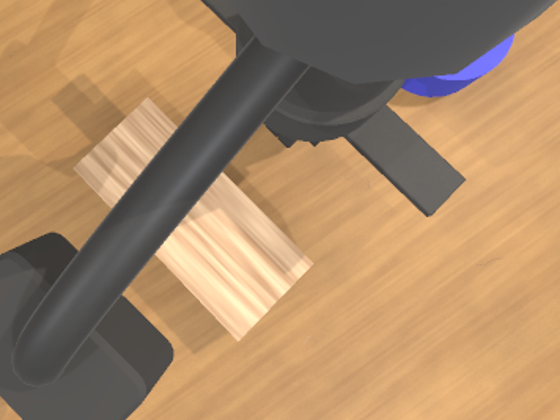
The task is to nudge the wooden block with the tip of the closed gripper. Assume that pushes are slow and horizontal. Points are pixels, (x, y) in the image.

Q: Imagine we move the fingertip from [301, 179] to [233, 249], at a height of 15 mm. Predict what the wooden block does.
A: It slides, and turns clockwise by about 25° (seen from above).
